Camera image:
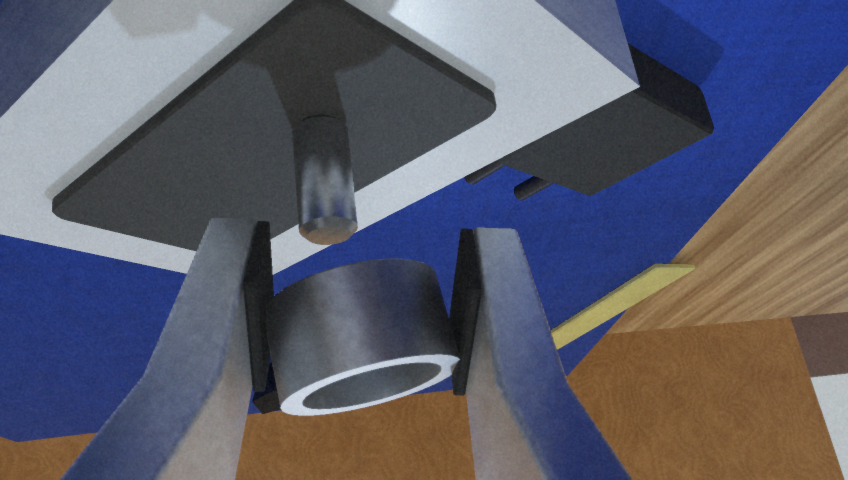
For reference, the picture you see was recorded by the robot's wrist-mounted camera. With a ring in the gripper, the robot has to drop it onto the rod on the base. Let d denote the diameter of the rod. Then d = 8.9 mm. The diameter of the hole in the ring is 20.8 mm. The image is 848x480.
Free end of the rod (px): (329, 235)
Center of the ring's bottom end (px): (351, 295)
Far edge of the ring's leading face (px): (352, 322)
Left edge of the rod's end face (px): (306, 237)
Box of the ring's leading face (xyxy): [262, 257, 435, 328]
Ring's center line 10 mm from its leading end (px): (366, 357)
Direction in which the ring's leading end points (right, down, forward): [-0.26, -0.89, 0.37]
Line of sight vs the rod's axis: 66°
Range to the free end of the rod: 11.4 cm
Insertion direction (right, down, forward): [-0.13, -0.91, 0.39]
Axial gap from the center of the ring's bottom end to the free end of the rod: 8 mm
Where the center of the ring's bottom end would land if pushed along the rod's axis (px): (346, 247)
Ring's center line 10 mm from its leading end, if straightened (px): (357, 359)
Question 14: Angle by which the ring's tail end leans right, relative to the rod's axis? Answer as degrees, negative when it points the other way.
8
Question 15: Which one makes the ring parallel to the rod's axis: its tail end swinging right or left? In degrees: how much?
Left, 8°
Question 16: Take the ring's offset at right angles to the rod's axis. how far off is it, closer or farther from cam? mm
farther, 5 mm
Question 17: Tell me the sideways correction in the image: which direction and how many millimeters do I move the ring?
Left, 2 mm
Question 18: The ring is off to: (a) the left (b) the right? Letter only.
b
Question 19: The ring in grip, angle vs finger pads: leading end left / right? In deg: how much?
Left, 15°
